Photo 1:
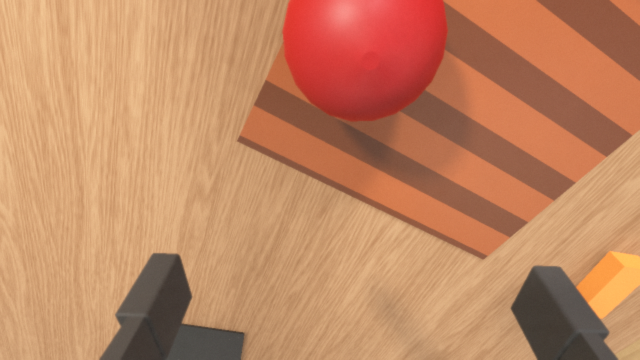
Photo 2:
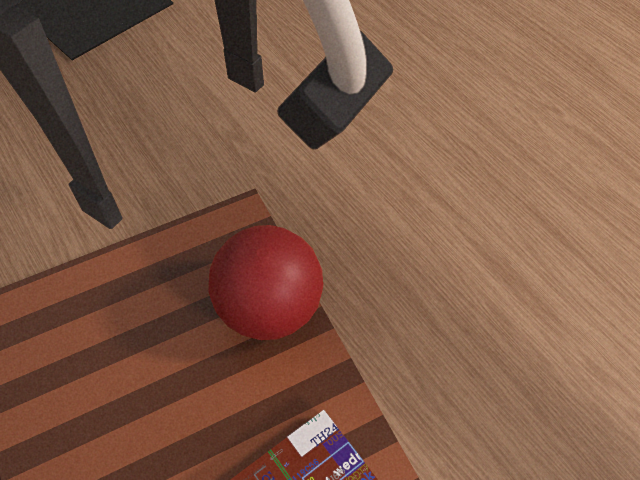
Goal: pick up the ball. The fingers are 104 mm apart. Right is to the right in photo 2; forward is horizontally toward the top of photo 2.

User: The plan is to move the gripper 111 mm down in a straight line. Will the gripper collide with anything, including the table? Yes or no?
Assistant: No
